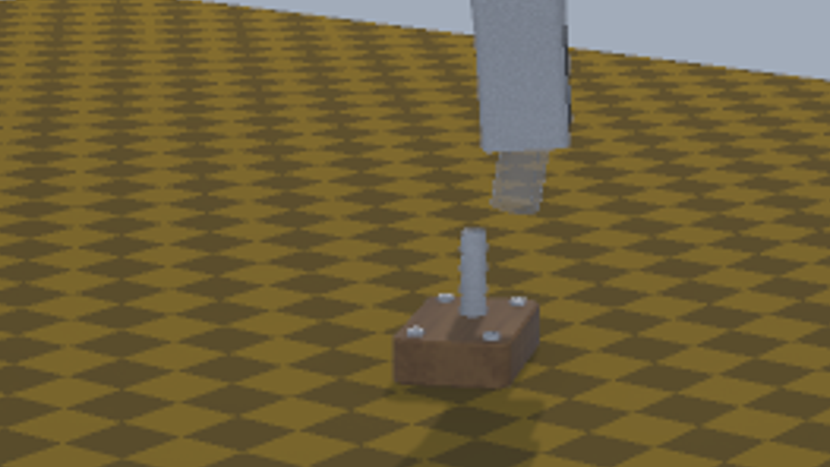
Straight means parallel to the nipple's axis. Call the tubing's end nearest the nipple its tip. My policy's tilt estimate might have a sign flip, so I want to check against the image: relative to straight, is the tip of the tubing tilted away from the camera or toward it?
The tip is tilted toward the camera.
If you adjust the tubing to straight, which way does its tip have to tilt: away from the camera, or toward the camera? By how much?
Away from the camera, 28 degrees
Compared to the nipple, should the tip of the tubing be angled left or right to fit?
Right.
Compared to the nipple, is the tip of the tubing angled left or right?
Left.
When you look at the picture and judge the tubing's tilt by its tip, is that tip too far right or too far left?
The tip is too far left.
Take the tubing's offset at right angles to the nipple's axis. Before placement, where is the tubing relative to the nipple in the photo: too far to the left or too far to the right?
It's too far to the right.
